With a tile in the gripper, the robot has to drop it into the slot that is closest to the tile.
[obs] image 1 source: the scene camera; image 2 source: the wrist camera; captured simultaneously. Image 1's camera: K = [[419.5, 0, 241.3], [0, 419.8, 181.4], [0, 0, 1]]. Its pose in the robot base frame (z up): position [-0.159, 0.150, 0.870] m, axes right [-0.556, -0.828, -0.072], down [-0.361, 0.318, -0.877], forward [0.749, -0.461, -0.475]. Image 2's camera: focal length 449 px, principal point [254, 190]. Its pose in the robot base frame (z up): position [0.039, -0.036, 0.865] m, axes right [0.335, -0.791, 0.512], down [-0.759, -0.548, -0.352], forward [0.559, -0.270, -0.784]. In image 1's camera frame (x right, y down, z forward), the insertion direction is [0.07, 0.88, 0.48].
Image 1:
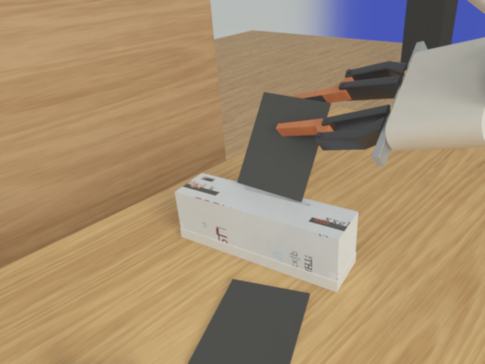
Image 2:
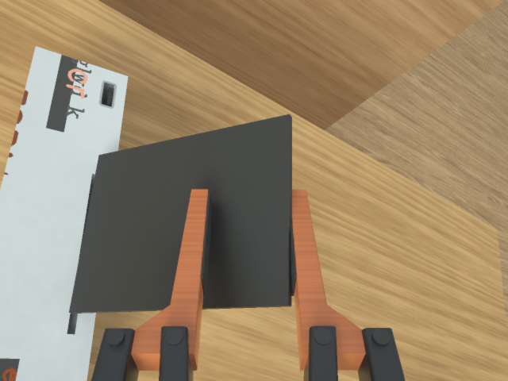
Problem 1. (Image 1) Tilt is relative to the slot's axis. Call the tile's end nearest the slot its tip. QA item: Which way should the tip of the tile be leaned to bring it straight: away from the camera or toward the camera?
The tip should be leaned 29.3° away from the camera.
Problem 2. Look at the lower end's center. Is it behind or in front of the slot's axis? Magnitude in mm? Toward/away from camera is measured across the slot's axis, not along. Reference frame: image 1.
3.1 mm behind
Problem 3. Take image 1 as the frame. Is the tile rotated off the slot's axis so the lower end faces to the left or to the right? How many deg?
19.0° left
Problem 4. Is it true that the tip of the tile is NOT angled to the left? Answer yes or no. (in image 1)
no
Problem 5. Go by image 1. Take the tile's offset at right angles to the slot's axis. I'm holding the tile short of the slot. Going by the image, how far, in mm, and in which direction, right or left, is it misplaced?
6.6 mm, left
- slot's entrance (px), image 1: [275, 196]
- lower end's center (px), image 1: [268, 192]
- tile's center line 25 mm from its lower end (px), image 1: [275, 165]
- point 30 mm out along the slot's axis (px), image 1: [274, 166]
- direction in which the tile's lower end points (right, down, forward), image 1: [-0.28, 0.96, 0.01]
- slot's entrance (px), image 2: [84, 248]
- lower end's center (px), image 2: [86, 229]
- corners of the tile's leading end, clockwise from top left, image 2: [98, 155], [102, 158], [73, 312], [68, 311]
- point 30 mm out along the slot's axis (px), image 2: [102, 227]
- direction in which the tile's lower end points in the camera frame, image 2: [-0.91, 0.13, 0.40]
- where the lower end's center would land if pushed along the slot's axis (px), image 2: [85, 231]
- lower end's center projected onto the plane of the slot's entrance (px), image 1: [268, 195]
